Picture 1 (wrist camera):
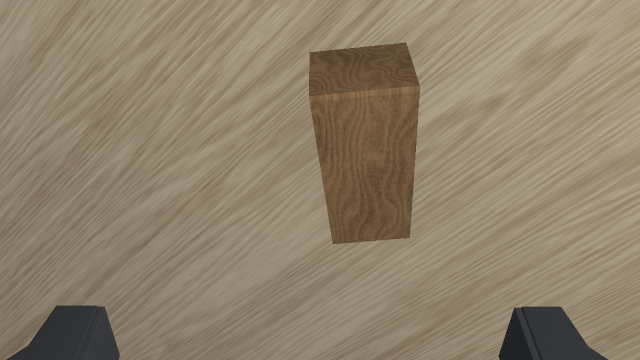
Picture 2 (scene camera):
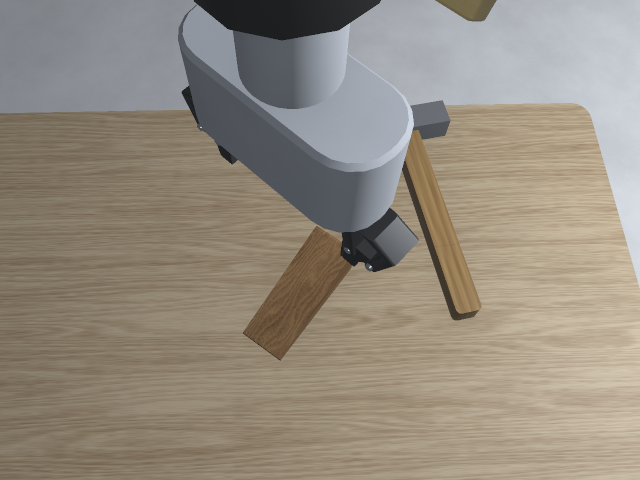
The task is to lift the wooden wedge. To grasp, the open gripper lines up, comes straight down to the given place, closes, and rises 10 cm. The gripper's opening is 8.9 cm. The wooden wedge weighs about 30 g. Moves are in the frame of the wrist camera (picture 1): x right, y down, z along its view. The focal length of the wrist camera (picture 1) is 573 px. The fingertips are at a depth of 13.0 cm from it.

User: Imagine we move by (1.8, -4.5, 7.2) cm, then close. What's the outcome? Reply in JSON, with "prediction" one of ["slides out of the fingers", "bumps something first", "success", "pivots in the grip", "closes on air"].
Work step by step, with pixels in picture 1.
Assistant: Open fingertips: (239, 148) and (492, 149)
Their height above the table: 1.5 cm
Way in: clear.
The fingers overlap it by 1.0 cm from their tips.
Width at the pads: 3.4 cm
Once gripped, the pads press on it about 5° from head-on.
Weight: about 30 g
Center of mass: (365, 142), 0.1 cm horizontally from the middle of where it's gripped
The pads can hold that.
Answer: {"prediction": "success"}

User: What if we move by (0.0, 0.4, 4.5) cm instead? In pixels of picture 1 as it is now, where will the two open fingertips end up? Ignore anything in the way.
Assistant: (166, 305) and (458, 305)

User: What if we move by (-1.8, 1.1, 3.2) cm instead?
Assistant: (91, 341) and (407, 342)
